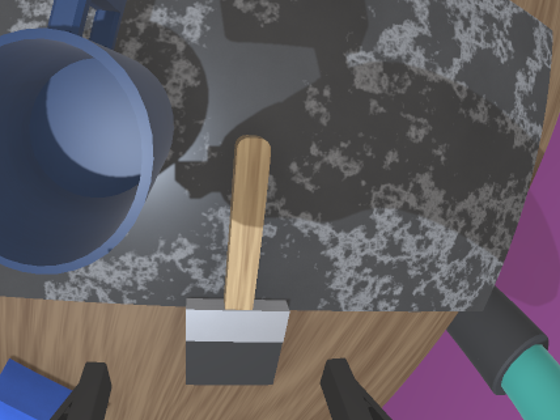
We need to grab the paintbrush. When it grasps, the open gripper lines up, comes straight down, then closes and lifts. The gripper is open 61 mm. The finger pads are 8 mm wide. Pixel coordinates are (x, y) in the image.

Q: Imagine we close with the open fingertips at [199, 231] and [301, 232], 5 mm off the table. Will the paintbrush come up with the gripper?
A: Yes.
